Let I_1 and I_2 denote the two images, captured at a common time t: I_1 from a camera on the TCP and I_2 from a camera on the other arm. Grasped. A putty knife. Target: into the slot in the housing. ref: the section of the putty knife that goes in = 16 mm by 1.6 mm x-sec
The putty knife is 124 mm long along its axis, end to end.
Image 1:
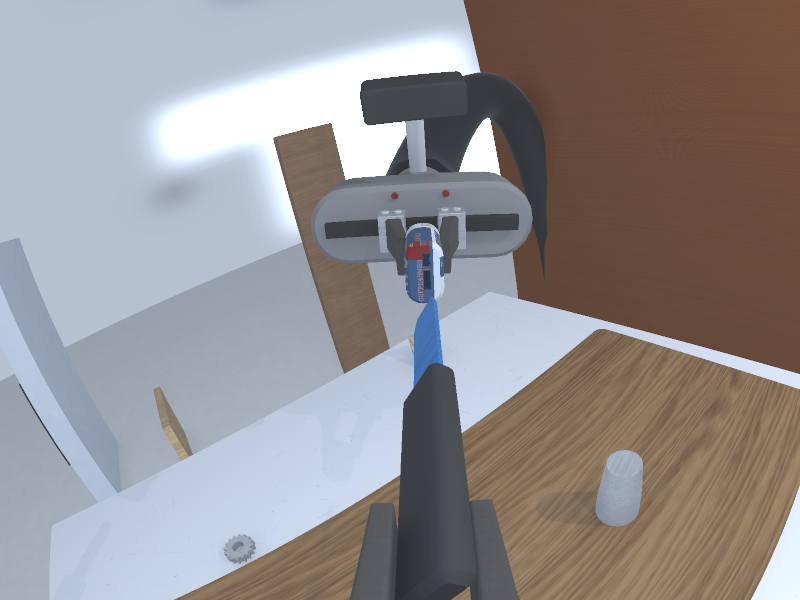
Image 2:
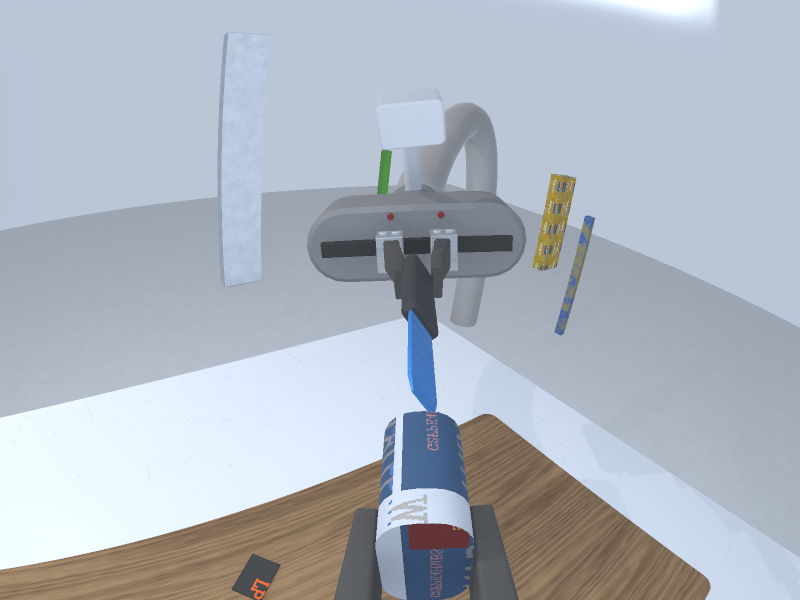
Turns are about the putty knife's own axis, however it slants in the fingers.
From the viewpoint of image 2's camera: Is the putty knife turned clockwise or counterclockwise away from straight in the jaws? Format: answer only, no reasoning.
counterclockwise
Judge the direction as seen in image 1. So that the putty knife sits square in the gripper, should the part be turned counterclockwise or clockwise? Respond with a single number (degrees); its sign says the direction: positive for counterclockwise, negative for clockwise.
30.9
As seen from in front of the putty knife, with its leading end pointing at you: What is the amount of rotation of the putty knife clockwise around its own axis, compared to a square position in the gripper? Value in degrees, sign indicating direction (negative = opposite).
-30.9
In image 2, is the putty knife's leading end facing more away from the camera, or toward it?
toward
